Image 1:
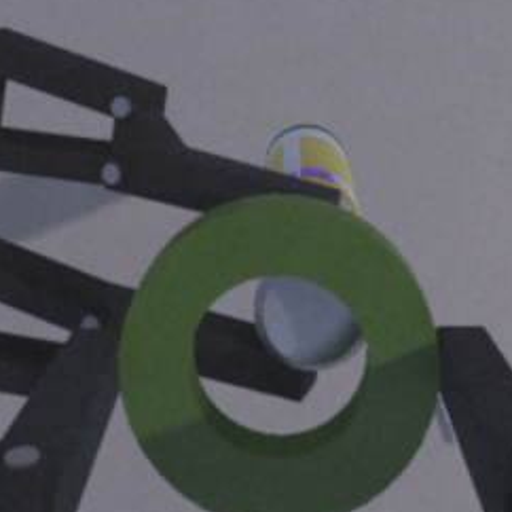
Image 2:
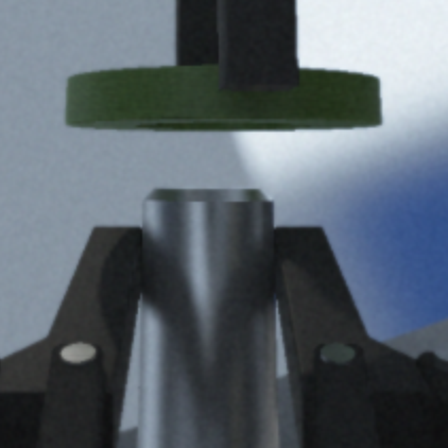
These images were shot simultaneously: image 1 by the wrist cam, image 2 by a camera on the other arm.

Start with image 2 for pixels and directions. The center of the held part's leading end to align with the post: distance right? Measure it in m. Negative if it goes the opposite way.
-0.0029
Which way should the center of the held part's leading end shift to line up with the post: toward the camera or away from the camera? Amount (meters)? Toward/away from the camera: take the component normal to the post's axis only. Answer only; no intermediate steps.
away, 0.0063 m
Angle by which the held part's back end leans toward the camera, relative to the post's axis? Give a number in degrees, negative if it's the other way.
0
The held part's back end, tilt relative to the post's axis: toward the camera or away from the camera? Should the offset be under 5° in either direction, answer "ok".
ok
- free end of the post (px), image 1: [313, 314]
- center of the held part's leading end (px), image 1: [279, 347]
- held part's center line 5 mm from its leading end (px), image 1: [279, 359]
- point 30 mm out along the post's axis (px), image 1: [317, 384]
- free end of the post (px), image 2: [208, 188]
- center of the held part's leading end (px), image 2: [223, 126]
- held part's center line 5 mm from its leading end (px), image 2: [223, 98]
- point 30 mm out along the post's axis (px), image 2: [208, 27]
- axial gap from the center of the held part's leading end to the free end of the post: 0.0109 m
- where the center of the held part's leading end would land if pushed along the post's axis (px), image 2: [223, 188]
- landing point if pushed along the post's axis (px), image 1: [280, 324]
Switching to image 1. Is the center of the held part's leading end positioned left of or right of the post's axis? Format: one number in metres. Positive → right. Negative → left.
-0.0067
